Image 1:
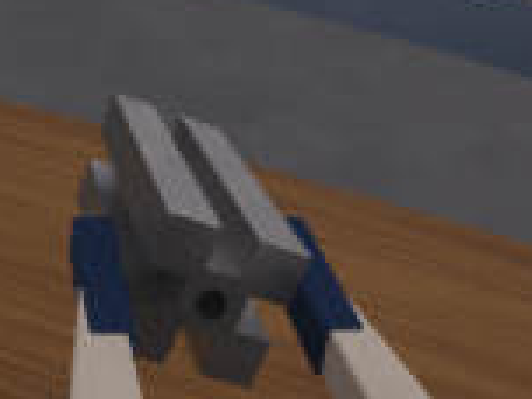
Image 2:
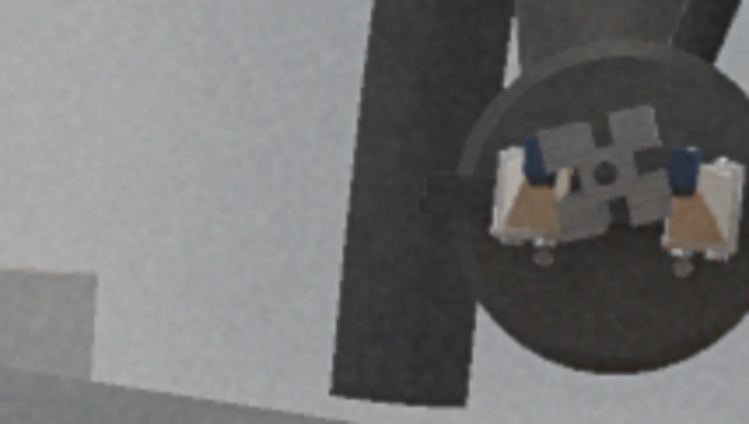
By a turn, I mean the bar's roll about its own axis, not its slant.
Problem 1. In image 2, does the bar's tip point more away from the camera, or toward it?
Toward
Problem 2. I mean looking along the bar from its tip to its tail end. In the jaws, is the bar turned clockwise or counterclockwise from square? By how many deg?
Counterclockwise, 18.0 deg
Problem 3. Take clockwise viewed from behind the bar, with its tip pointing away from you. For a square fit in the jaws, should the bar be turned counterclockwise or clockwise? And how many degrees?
Counterclockwise, 18.0 deg
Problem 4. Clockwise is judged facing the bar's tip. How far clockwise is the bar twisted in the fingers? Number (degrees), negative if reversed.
-18.0
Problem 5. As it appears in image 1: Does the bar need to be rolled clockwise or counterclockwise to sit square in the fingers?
Counterclockwise
